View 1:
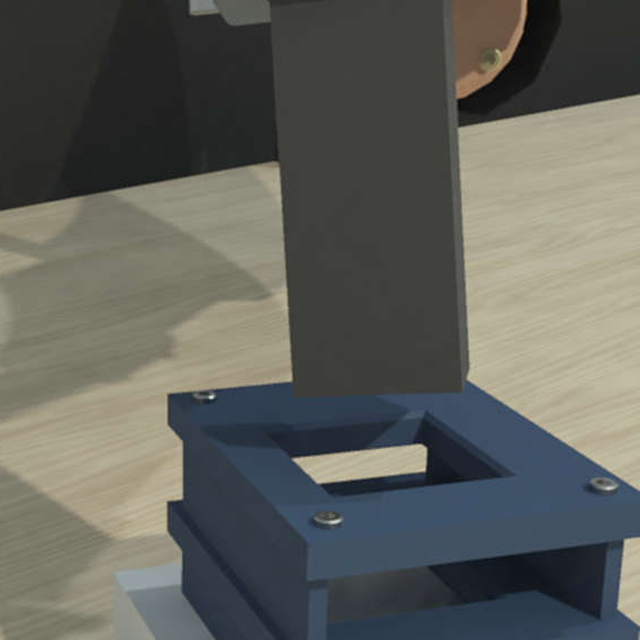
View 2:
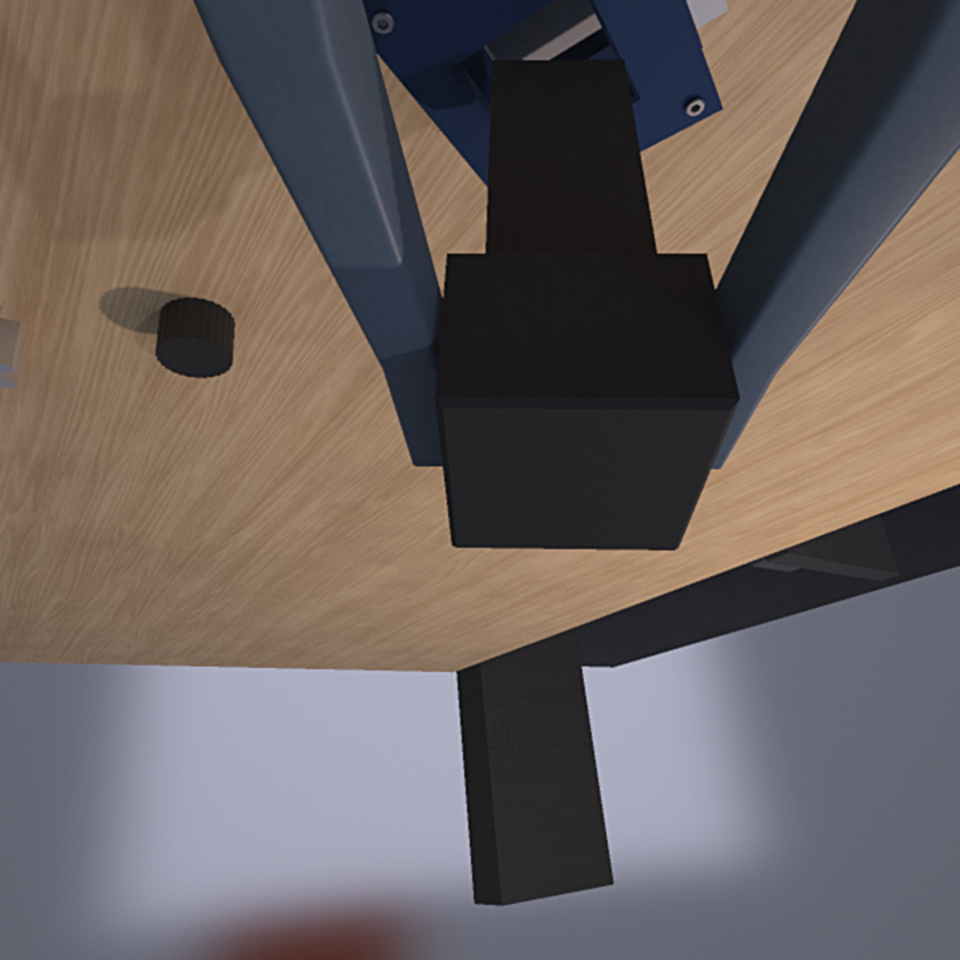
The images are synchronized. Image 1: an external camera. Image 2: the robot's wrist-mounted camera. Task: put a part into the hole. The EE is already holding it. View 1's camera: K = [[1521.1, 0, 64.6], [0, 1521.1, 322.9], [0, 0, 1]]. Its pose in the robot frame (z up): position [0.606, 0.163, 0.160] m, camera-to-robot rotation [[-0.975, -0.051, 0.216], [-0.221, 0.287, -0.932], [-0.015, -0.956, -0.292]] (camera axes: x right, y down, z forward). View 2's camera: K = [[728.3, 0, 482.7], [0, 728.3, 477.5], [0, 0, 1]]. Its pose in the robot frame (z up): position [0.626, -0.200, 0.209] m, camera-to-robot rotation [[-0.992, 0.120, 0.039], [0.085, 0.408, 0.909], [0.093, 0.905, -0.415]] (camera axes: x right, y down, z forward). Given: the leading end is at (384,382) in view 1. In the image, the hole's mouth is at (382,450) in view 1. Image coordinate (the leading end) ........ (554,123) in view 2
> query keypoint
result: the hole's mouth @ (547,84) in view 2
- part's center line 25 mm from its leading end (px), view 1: (376,234)
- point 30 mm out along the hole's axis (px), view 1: (390,281)
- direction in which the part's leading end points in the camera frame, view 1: [0.07, 0.99, 0.09]
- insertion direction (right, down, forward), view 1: [0.01, 0.96, 0.29]
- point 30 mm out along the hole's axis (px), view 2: (566,182)
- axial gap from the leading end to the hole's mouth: 12.4 mm
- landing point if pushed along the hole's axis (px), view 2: (546,84)
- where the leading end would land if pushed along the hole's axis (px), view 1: (381,450)
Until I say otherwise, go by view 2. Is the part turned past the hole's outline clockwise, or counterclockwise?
clockwise
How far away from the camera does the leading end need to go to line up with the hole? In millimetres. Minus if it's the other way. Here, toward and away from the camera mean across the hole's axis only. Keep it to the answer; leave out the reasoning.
-0.1
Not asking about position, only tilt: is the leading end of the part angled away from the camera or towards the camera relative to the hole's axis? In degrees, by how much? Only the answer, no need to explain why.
11 degrees away
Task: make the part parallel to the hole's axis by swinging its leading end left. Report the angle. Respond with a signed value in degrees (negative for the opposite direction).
4
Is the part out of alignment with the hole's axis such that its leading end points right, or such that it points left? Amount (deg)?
4 degrees right
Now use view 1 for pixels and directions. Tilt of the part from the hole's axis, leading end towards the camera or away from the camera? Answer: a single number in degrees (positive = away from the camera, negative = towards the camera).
-11
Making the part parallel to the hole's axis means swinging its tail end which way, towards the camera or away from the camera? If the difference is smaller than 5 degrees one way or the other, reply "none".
towards
